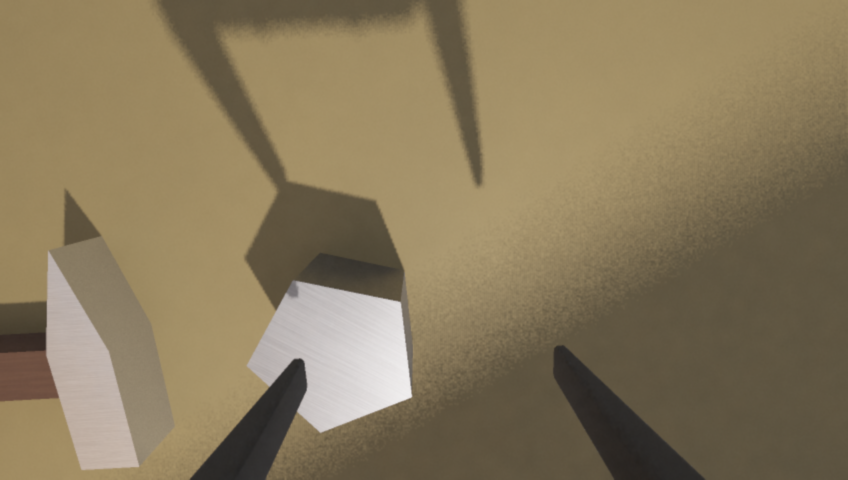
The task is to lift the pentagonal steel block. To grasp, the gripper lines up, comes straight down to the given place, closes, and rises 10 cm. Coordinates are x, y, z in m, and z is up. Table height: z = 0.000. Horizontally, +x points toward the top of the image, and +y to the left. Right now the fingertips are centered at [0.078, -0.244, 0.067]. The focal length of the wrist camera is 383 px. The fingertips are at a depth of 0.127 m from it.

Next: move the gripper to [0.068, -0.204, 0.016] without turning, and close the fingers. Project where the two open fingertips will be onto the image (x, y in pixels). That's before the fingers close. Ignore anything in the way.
[252, 330] and [428, 321]

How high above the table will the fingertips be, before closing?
0.016 m

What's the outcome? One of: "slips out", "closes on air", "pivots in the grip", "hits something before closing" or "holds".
holds

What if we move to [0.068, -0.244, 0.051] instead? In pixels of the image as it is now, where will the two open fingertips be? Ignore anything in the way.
[319, 372] and [537, 361]
